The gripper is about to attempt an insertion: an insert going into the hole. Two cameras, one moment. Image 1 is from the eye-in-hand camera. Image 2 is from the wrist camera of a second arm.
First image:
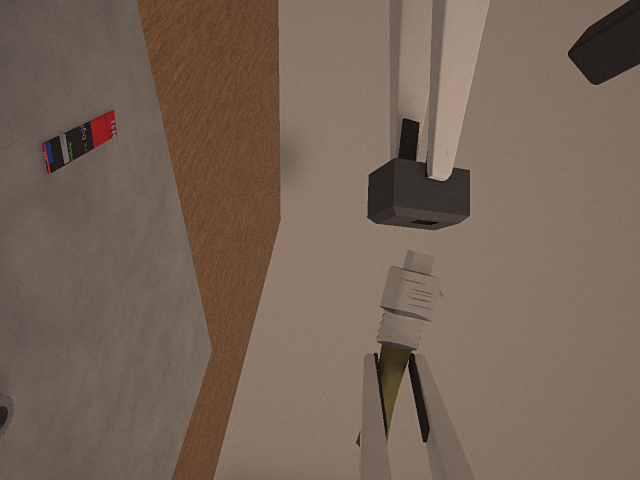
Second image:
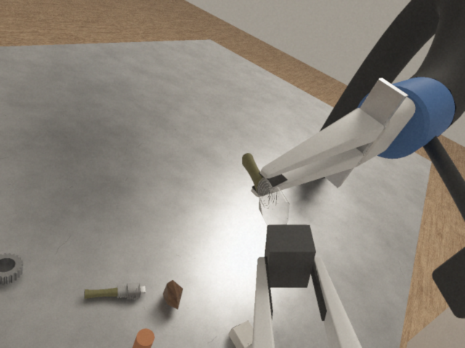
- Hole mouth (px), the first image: (424, 222)
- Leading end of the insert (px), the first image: (421, 253)
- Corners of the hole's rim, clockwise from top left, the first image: (408, 222), (417, 219), (439, 222), (430, 225)
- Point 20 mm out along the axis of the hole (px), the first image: (423, 290)
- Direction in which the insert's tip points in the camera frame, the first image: [0.25, -0.97, -0.03]
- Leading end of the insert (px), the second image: (282, 222)
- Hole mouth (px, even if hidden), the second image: (290, 238)
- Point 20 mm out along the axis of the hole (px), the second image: (285, 206)
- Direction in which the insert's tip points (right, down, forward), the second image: [0.23, 0.51, -0.83]
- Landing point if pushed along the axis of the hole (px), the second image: (284, 237)
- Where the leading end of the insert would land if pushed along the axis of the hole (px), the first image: (421, 224)
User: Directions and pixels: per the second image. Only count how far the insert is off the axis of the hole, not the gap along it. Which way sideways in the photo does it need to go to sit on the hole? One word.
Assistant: right
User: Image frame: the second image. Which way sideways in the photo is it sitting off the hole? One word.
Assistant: left
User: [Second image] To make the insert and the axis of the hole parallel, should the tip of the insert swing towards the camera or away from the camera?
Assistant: Away
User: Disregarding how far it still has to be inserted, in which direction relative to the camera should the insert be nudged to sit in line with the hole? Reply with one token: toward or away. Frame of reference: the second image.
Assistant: away
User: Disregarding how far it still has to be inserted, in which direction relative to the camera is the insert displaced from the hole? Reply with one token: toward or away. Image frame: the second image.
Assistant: toward
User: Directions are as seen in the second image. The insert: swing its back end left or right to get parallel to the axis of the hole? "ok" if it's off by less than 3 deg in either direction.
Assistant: Right
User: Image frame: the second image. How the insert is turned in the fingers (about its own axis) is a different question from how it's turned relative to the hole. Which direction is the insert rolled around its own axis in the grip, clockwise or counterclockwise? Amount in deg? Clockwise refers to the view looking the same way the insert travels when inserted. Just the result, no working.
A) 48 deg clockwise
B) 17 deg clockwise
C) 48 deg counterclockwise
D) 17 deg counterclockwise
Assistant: B
